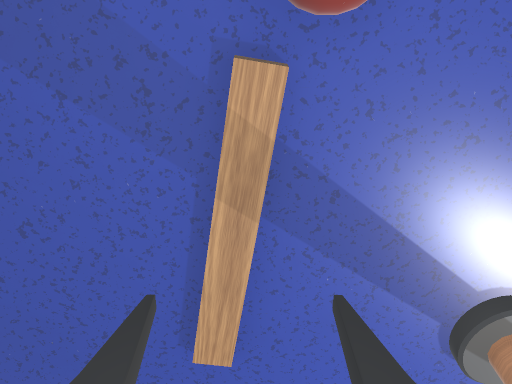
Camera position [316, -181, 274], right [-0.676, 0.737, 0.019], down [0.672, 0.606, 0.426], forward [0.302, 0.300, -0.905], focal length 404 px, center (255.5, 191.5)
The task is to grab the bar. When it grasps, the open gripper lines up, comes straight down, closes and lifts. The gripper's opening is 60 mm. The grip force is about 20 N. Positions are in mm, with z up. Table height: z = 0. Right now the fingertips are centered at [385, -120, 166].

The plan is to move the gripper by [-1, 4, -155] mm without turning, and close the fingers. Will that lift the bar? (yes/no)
yes
